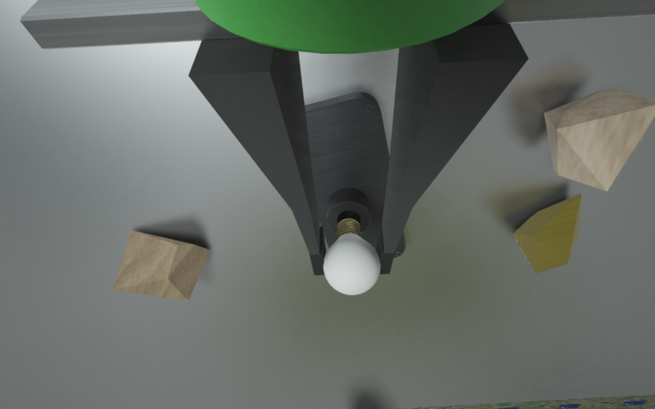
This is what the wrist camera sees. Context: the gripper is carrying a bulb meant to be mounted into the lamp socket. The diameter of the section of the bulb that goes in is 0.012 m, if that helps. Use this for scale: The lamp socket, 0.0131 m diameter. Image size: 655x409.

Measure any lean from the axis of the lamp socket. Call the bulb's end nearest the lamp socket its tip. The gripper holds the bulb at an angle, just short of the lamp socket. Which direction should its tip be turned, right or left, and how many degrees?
Right, 2 degrees
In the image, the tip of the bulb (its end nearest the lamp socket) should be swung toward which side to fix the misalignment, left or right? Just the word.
right
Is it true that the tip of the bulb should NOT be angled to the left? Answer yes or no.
yes
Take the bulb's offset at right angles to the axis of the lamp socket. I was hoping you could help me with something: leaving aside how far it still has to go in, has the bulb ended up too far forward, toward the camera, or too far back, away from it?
forward
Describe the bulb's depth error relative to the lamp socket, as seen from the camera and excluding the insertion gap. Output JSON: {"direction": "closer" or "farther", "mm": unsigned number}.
{"direction": "closer", "mm": 5.5}
